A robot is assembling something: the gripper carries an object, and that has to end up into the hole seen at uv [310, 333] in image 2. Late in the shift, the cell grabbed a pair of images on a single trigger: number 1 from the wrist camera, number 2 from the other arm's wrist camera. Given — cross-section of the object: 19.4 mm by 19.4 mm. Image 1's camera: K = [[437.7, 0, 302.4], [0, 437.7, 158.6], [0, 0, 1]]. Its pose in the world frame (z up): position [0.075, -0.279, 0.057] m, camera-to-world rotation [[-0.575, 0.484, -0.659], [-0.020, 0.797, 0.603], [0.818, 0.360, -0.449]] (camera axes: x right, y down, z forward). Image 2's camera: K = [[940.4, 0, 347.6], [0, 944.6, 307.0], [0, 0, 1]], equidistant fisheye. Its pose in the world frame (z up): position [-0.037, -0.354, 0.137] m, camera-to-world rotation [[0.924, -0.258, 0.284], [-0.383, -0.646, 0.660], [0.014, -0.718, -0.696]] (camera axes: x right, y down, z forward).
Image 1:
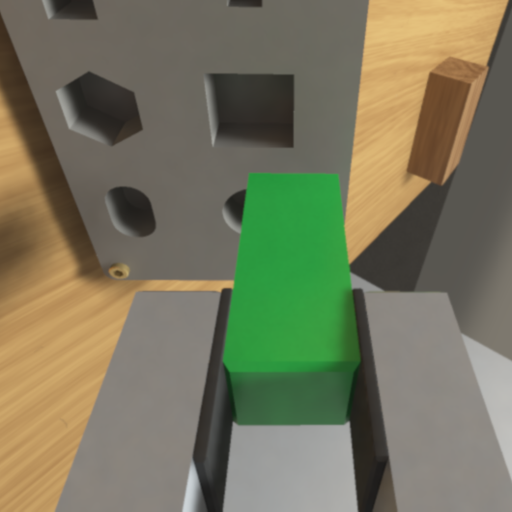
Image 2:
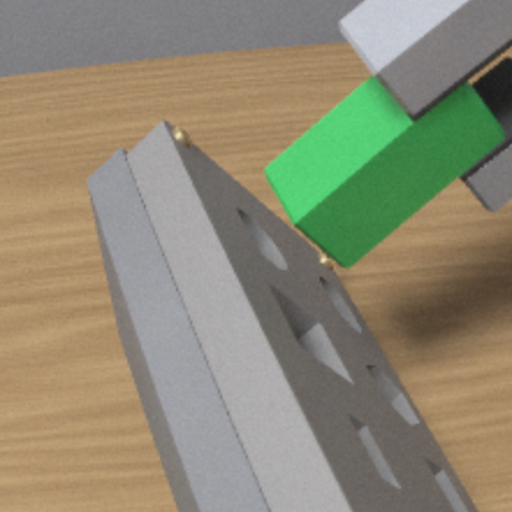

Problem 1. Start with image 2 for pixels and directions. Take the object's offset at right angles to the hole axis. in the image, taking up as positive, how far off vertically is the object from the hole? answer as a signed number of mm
+19 mm
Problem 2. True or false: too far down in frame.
False
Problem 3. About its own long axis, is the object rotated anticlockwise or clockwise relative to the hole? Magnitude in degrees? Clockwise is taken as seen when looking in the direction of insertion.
0.0 degrees
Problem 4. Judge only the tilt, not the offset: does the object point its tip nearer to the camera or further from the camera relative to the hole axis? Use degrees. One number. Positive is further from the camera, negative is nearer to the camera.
0.0
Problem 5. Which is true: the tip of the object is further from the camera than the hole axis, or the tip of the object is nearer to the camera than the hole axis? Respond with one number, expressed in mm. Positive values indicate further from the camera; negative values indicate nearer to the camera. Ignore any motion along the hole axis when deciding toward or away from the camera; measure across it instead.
4
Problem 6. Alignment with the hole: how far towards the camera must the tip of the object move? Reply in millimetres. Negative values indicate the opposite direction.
4
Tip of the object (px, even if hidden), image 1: (293, 203)
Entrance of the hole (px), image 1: (251, 112)
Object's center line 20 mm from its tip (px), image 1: (292, 272)
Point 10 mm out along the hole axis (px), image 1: (247, 137)
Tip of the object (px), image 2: (302, 221)
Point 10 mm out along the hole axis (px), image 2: (347, 302)
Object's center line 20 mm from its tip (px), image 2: (375, 159)
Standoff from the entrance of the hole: 13 mm
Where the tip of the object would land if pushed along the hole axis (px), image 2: (256, 261)
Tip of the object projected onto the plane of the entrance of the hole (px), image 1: (293, 168)
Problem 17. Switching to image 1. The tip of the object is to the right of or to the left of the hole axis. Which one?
Right
